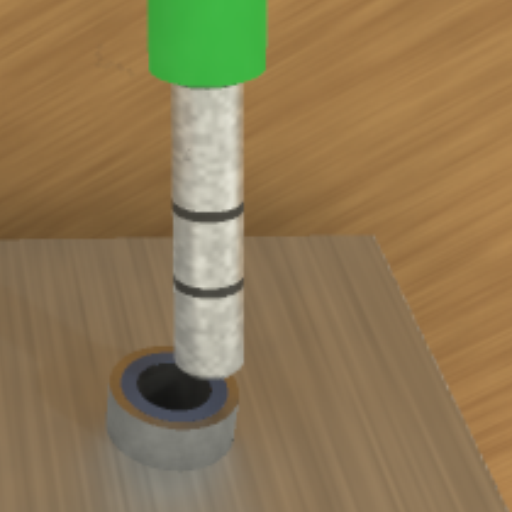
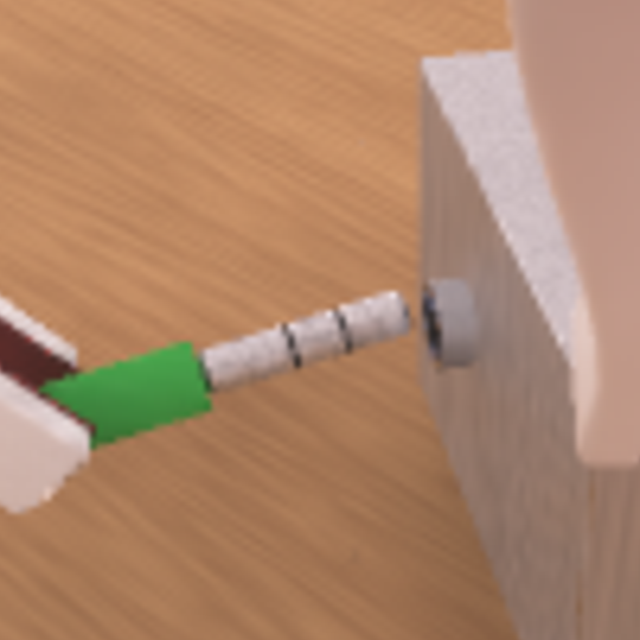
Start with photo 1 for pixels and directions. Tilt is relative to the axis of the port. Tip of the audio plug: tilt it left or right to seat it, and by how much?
Left by 6.3°

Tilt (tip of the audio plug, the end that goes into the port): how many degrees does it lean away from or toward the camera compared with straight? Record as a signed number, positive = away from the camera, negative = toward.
-7.9°

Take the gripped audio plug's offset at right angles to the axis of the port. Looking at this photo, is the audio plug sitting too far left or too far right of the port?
It's sitting too far right.
